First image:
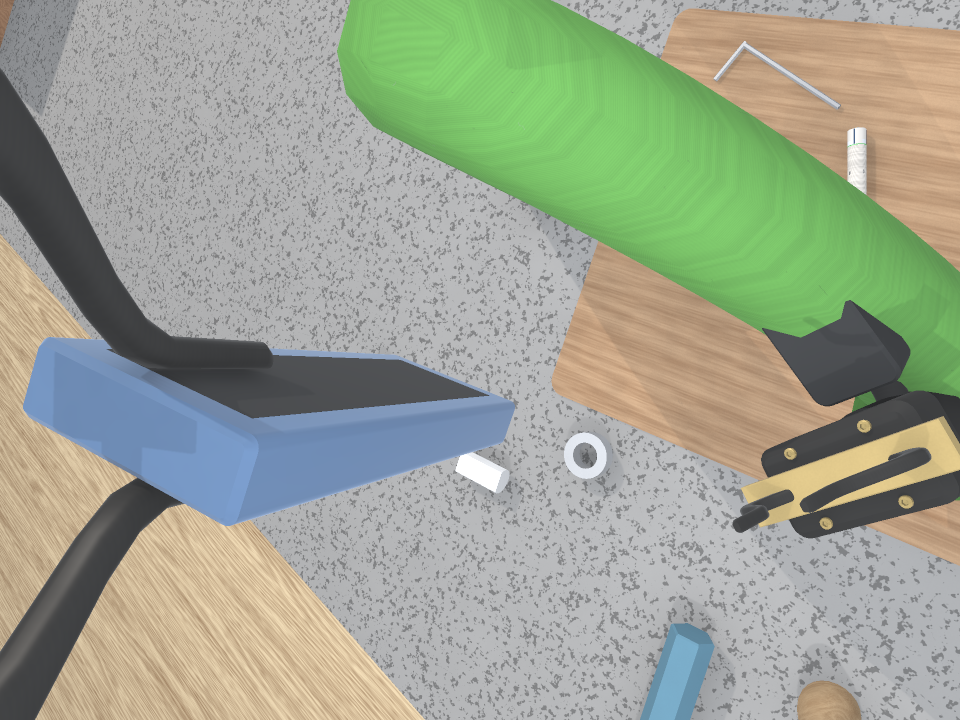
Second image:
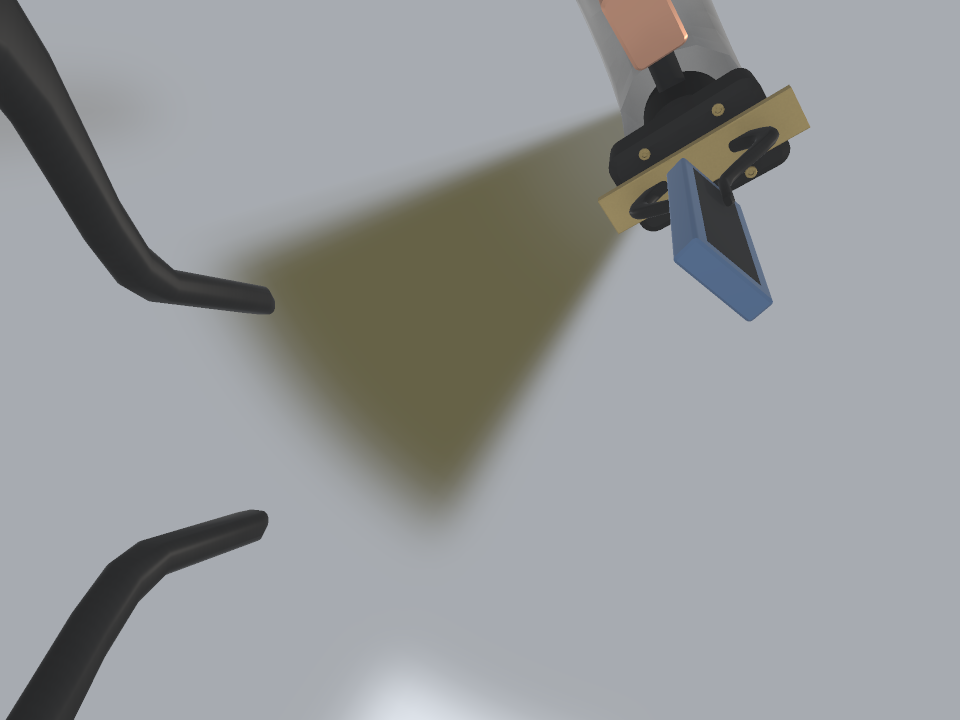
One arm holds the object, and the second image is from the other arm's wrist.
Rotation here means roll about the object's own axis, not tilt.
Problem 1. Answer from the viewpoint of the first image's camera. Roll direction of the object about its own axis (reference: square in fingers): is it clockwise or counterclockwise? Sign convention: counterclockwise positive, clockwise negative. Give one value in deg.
-18
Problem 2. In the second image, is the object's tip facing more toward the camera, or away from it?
toward
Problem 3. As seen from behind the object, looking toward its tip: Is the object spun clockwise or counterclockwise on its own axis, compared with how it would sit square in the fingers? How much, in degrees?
clockwise, 18°
